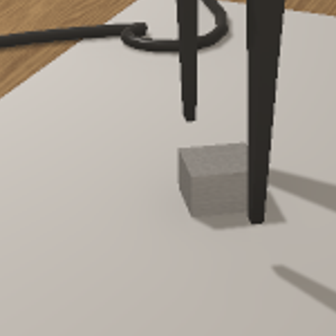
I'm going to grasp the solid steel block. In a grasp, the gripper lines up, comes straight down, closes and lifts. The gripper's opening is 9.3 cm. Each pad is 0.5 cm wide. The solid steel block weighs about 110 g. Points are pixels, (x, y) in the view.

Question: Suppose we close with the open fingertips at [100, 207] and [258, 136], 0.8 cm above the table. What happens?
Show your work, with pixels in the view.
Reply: Way in: clear.
The fingers overlap it by 1.0 cm from their tips.
They meet a corner or a slope.
That's too steep for friction to hold.
Answer: It slips out as the fingers close.
